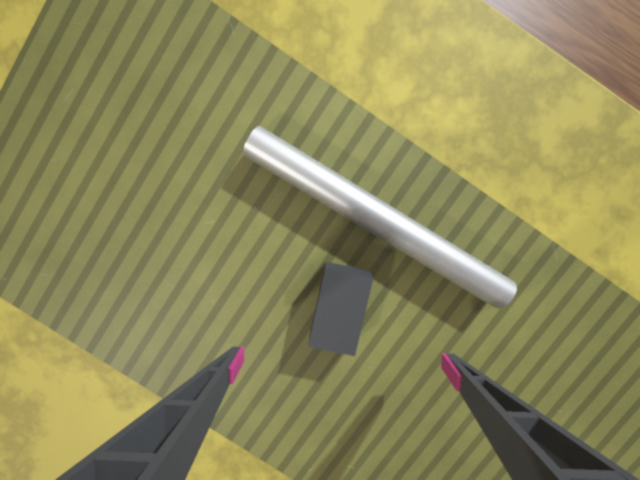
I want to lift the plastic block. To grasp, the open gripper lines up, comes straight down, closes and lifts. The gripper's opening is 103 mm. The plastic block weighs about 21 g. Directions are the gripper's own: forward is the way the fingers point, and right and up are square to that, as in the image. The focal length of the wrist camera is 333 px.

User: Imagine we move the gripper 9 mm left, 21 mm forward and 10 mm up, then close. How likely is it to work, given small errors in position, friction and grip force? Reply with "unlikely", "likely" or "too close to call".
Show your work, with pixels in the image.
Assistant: Open fingertips: (238, 321) and (414, 326)
Their height above the table: 9 mm
Way in: clear.
The fingers overlap it by 10 mm from their tips.
Width at the pads: 29 mm
Once gripped, the pads press on it about 15° from head-on.
Weight: about 21 g
Center of mass: (339, 307), 10 mm horizontally from the middle of where it's gripped
The pads can hold that.
Answer: likely

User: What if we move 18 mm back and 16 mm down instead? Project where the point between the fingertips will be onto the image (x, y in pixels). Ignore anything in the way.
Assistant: (342, 407)

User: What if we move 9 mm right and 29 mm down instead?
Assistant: (356, 409)

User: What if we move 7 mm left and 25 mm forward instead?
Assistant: (329, 337)

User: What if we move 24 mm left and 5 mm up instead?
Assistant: (295, 347)
